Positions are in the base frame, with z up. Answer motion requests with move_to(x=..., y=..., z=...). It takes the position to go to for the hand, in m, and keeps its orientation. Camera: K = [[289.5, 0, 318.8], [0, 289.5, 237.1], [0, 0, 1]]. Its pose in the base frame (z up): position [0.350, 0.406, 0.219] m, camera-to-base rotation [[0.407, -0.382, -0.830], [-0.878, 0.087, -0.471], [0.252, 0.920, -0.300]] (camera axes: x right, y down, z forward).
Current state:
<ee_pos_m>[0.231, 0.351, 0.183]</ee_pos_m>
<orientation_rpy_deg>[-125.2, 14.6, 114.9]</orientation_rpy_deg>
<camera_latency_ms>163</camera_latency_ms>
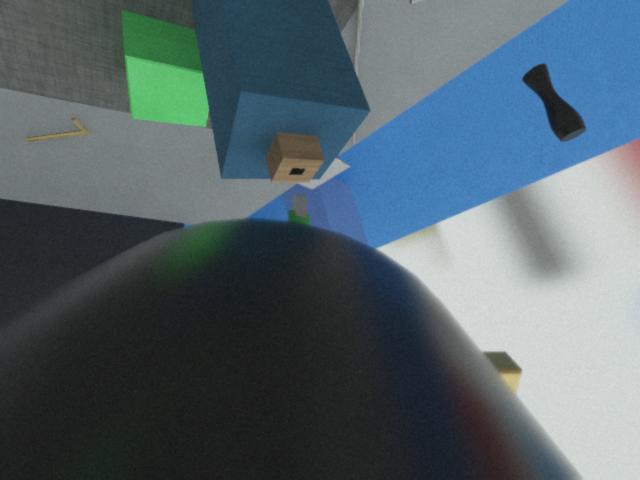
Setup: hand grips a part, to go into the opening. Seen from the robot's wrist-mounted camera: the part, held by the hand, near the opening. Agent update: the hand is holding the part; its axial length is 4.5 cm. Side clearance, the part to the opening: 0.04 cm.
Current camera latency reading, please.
163 ms
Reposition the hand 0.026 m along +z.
move_to(x=0.231, y=0.351, z=0.209)
